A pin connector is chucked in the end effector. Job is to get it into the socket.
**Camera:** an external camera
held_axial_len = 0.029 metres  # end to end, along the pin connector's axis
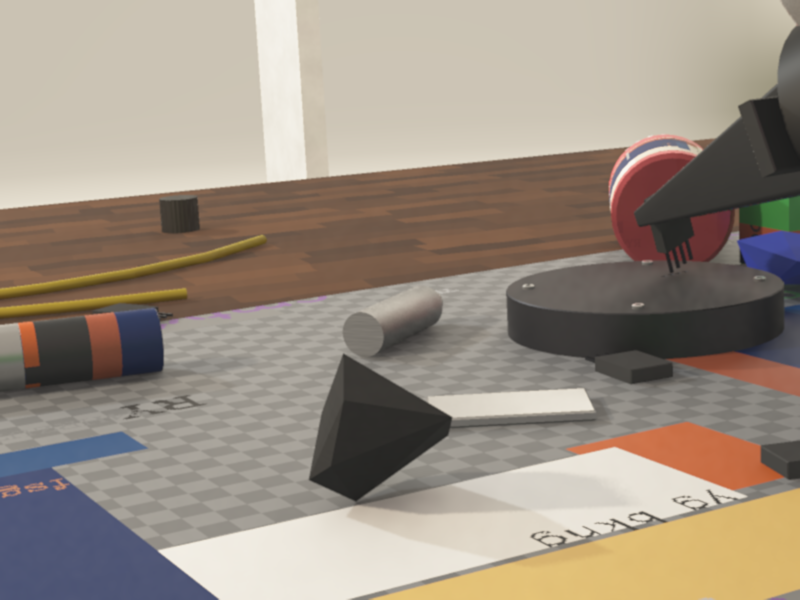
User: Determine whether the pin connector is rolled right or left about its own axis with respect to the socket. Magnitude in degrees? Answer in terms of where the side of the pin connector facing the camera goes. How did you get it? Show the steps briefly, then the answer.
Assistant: Across its tip, its midline runs from x=670, y=272 to x=692, y=258
Matched to the socket, that would run from x=670, y=272 to x=692, y=258
So it's rolled about 0°
Final answer: 0°
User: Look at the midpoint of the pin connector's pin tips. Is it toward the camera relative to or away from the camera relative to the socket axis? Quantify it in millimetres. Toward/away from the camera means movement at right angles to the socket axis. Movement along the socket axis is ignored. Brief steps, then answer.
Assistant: Tip at x=681, y=265, socket at x=675, y=273
Gap along the axis ≈ 1.9 mm
Pushed straight in, it lands at x=681, y=271
Its miss has a component of 2.8 px away from the camera
Scale that way ≈ 0.52 px/mm
Offset = 2.8 / 0.52 = 5.4 mm
Final answer: 5.4 mm away
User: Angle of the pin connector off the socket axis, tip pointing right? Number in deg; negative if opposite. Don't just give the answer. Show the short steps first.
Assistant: Tip at x=681, y=265
10 mm back along its center line: x=675, y=240
If it were straight, that would be at x=681, y=237
The difference has a component of 6.0 px left
At about 2.87 px/mm, that's 6.0 / 2.87 = 2.1 mm
Its rear end leans asin(2.1 / 10) = 12° that way, so its tip points right
Final answer: 12
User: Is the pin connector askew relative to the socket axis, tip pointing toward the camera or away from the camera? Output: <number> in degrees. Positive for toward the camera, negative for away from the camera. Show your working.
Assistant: If it were straight, the pin connector would be seen about 80° from end-on
It's seen about 67° from end-on
Its rear end leans 80 - 67 = 13° toward the camera, so its tip points away from the camera
Final answer: -13
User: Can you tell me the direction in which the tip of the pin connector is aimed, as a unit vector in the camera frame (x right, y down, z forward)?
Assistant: [0.29, 0.88, 0.37]
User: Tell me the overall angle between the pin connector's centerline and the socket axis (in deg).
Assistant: 18
